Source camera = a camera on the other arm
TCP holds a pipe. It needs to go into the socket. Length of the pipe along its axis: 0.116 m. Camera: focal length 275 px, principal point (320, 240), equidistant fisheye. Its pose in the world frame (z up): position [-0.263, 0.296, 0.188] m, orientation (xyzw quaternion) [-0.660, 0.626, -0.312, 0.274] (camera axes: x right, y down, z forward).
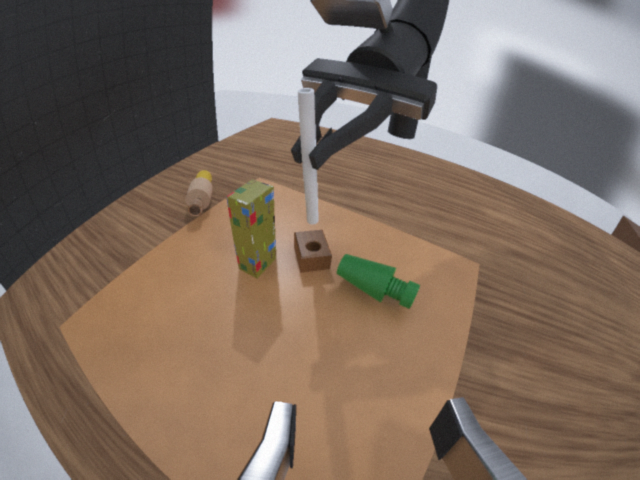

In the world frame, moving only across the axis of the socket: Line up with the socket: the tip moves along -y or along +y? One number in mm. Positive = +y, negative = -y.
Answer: -2
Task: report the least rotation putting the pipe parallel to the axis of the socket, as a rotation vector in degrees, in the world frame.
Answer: [5, 10, 0]
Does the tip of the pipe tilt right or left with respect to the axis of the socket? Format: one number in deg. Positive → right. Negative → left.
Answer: 4.9
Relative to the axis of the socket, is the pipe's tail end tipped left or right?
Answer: Left
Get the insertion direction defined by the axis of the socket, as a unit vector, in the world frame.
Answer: [0.00, 0.00, -1.00]
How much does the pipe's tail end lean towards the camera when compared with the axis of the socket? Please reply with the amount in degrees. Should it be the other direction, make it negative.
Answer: 9.8
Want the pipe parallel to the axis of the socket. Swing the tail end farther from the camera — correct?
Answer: Yes
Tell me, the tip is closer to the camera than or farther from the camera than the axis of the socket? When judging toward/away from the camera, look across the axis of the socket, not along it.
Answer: Farther
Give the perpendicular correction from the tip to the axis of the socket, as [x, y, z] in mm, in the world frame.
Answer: [-7.4, -2.2, 0.0]
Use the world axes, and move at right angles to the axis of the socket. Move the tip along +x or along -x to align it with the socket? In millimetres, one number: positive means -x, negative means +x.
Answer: 7
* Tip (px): (312, 220)
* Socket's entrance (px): (313, 245)
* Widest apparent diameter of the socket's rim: 14 px
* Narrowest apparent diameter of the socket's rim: 10 px
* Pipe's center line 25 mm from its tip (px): (311, 199)
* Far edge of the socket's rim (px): (313, 241)
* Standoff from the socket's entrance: 24 mm
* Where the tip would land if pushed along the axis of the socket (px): (311, 240)
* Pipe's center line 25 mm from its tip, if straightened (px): (314, 196)
